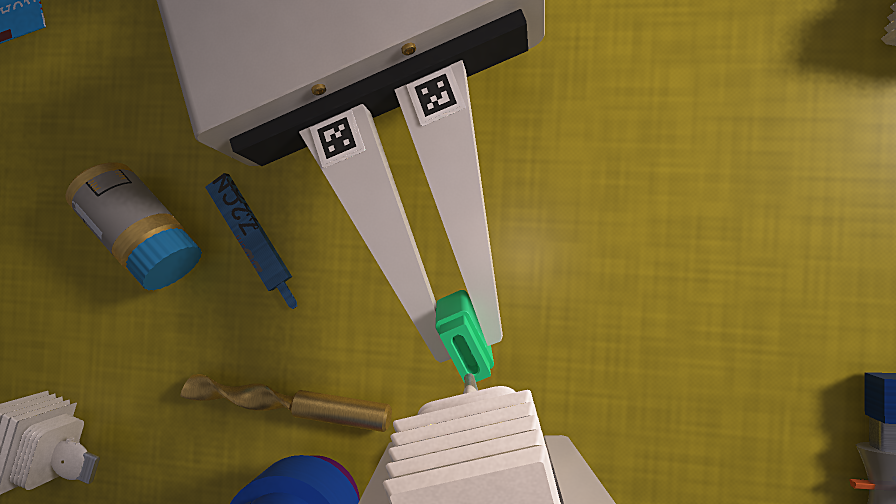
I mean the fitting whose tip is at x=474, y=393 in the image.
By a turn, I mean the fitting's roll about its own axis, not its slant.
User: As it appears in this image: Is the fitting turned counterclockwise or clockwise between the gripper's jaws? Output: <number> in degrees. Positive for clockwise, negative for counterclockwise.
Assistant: -13
